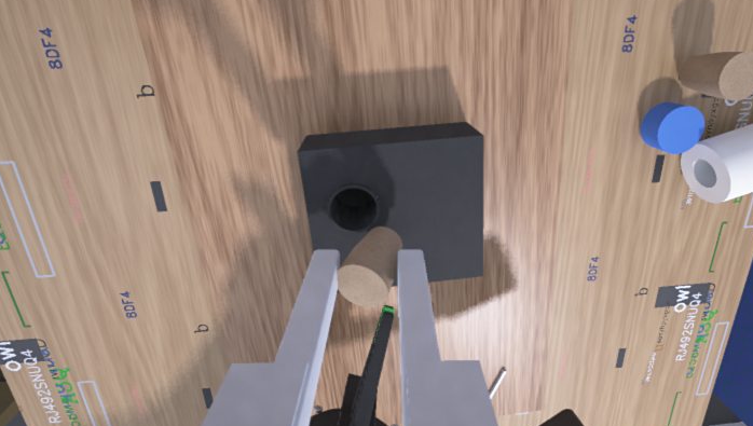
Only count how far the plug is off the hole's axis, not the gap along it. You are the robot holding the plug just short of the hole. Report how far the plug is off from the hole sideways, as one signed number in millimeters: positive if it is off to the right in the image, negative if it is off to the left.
+15.1 mm
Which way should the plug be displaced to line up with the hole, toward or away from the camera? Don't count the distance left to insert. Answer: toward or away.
toward
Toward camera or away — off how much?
14.1 mm away from the camera.
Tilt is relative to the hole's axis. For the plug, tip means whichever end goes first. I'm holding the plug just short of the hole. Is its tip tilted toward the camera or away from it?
Toward the camera.
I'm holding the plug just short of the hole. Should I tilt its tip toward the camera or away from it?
Away from the camera.
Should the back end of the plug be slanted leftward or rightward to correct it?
It should be slanted rightward.
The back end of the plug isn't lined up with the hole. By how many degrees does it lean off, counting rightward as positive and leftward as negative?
-22°
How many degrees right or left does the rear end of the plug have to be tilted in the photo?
22° right.
